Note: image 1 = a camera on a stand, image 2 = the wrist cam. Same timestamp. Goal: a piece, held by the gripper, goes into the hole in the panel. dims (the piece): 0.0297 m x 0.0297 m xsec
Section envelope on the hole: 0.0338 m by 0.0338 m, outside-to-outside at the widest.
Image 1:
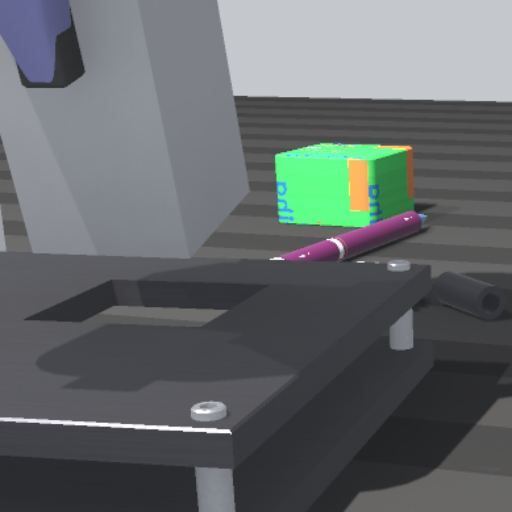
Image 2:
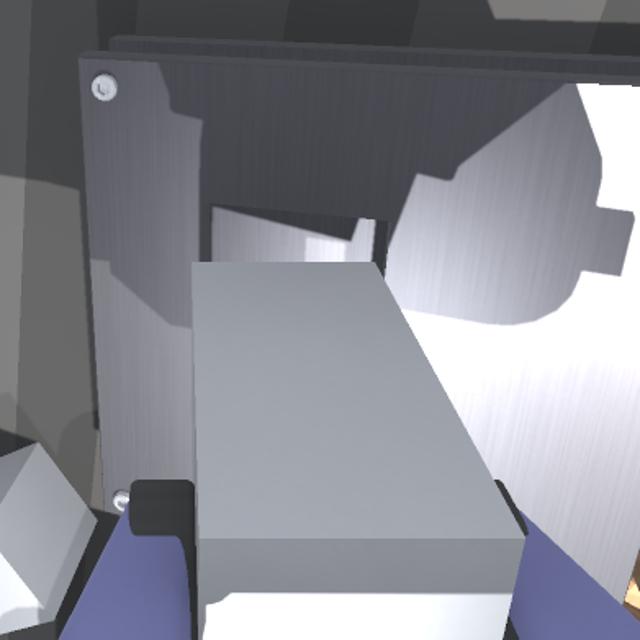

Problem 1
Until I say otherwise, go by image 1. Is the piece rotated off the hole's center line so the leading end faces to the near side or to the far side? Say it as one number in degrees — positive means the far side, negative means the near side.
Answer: 13
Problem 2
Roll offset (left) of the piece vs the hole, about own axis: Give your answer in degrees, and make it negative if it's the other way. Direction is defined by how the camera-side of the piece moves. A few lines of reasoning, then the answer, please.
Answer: Across its leading end, its midline runs from (71, 218) to (221, 223)
Matched to the hole, that would run from (71, 218) to (221, 223)
So it's rolled about 0°
Answer: 0
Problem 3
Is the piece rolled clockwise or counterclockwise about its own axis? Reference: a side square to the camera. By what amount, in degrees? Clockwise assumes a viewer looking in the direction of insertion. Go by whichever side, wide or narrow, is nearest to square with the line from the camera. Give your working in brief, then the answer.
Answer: Across its leading end, its midline runs from (71, 218) to (221, 223)
Square to the camera, that would run from (62, 235) to (226, 207)
So it's rolled about 29° clockwise
Answer: Clockwise, 29 degrees
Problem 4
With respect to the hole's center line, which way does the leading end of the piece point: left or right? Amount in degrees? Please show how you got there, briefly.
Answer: Leading end at (145, 220)
30 mm back along its center line: (110, 61)
If it were straight, that would be at (129, 53)
The difference has a component of 19.5 px left
At about 5.94 px/mm, that's 19.5 / 5.94 = 3.3 mm
Its tail end leans asin(3.3 / 30) = 6° that way, so its leading end points right
Answer: Right, 6 degrees
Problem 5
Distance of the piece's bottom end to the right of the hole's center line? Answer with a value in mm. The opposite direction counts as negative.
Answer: 0.1
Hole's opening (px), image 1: (152, 301)
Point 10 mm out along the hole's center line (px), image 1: (147, 249)
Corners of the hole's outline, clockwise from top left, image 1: (22, 319), (111, 279), (270, 284), (200, 327)
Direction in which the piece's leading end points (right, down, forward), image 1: [0.05, 0.85, 0.53]
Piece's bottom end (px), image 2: (278, 339)
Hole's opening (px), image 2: (289, 292)
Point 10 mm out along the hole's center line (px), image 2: (284, 321)
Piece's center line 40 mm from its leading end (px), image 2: (326, 553)
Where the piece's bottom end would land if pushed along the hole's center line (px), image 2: (288, 292)
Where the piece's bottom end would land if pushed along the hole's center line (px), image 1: (153, 301)
